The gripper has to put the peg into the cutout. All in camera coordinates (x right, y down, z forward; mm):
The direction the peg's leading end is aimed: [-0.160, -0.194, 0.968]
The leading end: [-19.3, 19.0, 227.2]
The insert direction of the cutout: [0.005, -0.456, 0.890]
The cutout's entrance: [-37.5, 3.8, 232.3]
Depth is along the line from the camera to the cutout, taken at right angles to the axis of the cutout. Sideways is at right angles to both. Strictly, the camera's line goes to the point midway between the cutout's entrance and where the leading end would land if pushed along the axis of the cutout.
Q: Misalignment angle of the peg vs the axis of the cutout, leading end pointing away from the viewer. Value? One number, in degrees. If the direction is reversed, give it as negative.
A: 18
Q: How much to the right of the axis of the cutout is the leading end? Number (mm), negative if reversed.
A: 20.4
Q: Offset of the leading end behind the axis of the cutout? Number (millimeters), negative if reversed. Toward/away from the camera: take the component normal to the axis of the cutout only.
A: 6.4
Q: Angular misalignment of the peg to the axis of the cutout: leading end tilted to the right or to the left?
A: left
